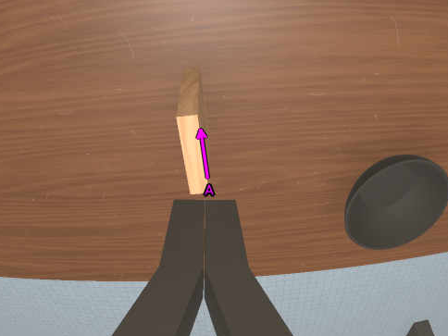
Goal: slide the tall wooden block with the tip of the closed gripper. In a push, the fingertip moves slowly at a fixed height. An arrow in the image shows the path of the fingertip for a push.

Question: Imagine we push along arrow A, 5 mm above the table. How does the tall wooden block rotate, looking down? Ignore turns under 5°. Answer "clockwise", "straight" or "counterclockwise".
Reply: straight
